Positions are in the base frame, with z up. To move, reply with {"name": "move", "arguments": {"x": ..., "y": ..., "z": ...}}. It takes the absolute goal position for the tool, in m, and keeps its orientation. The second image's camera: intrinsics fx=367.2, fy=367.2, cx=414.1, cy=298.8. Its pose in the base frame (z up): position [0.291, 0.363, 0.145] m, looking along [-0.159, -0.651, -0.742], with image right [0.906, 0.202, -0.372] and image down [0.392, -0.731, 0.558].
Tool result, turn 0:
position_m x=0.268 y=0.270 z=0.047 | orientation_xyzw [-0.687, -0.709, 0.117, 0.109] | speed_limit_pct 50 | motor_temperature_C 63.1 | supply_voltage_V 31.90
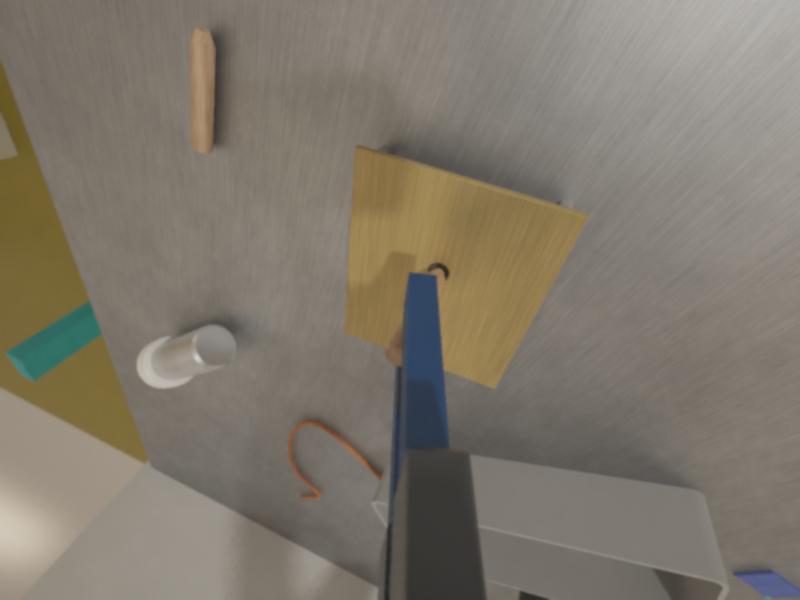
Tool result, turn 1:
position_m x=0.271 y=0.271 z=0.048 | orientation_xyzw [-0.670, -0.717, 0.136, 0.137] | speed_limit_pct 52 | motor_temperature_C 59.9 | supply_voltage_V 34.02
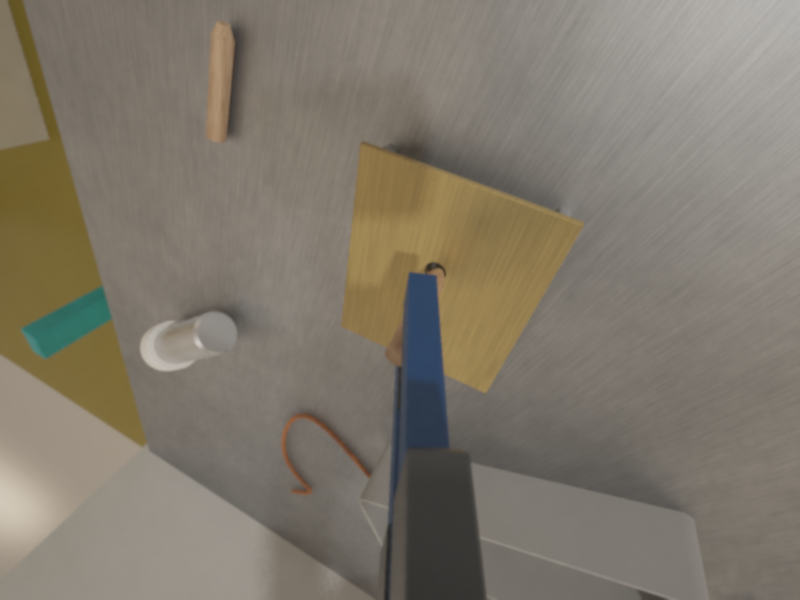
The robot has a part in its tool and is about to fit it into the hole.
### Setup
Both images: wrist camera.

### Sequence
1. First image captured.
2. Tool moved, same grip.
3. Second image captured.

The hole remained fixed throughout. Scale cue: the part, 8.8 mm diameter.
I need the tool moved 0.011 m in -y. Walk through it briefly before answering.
Now at x=0.271 y=0.271 z=0.048
Move by x=0.000 y=-0.011 z=0.000
x: 0.271 + 0.000 = 0.271
y: 0.271 - 0.011 = 0.260
z: 0.048 + 0.000 = 0.048
So: {"name": "move", "arguments": {"x": 0.271, "y": 0.260, "z": 0.048}}

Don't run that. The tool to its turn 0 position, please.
{"name": "move", "arguments": {"x": 0.268, "y": 0.270, "z": 0.047}}
